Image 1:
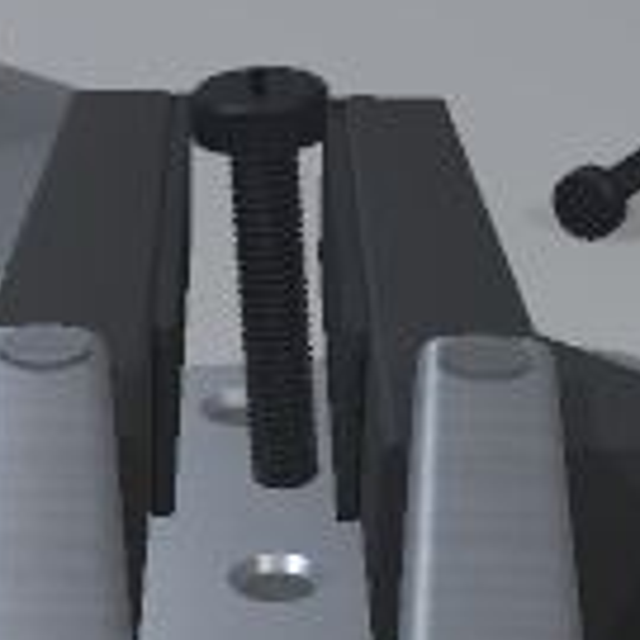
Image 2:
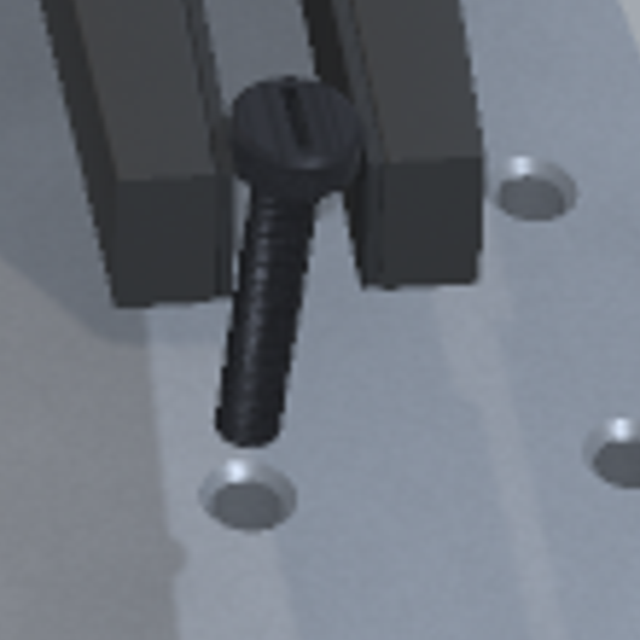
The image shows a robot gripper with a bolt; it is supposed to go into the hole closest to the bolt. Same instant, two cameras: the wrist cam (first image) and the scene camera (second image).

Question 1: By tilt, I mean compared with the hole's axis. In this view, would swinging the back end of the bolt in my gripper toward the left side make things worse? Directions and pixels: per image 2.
No

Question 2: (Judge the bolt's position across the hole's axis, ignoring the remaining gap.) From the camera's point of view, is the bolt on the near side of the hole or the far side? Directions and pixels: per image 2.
The near side.

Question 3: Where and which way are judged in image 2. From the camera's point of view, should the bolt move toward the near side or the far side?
Toward the far side.

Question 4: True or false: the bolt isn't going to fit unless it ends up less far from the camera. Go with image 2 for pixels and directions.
False
